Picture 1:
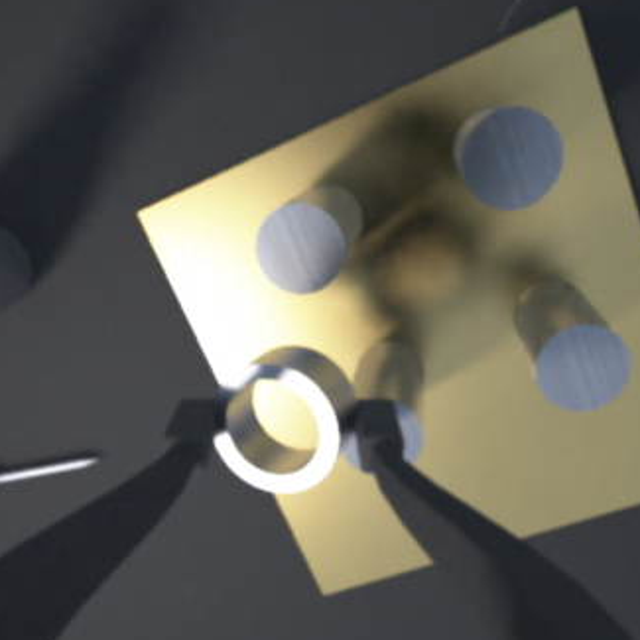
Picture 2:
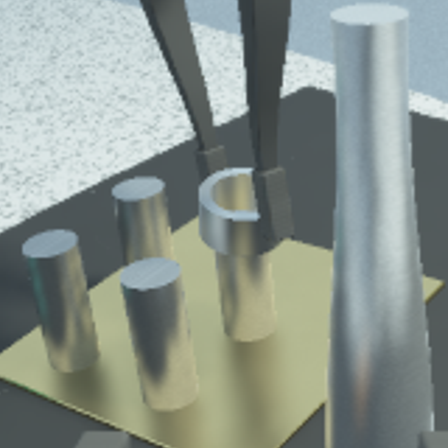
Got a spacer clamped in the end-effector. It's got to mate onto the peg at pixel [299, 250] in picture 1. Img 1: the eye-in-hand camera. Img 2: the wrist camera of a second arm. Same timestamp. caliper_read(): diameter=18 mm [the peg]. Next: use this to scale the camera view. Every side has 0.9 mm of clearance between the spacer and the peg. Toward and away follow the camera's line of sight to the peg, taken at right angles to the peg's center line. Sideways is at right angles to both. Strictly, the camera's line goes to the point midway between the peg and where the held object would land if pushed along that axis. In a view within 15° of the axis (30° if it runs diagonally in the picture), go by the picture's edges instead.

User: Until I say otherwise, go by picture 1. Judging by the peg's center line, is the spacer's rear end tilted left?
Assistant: yes
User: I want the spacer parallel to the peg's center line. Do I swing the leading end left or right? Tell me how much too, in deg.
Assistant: 10° left
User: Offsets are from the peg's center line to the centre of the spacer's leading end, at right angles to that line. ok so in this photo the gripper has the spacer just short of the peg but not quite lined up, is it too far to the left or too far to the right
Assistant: too far to the right
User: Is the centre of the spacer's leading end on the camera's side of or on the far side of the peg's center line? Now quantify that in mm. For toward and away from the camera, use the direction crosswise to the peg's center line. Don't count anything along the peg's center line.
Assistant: 27.0 mm to the far side
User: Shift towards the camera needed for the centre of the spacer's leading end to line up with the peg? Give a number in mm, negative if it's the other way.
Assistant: 27.0
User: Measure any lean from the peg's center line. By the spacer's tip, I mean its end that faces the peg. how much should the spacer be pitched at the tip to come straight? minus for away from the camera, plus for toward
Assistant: -7°
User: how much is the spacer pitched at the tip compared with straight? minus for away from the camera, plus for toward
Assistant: +7°
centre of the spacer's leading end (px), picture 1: (298, 405)
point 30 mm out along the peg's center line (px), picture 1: (270, 280)
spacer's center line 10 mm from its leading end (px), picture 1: (279, 422)
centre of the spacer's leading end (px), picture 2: (242, 229)
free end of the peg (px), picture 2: (150, 273)
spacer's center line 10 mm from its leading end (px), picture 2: (243, 203)
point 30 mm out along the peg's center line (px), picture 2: (135, 179)
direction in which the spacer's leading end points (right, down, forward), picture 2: [-0.07, 0.65, 0.76]
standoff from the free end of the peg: 3.2 mm
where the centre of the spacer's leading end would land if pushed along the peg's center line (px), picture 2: (243, 239)
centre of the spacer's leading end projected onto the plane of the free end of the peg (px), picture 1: (300, 399)
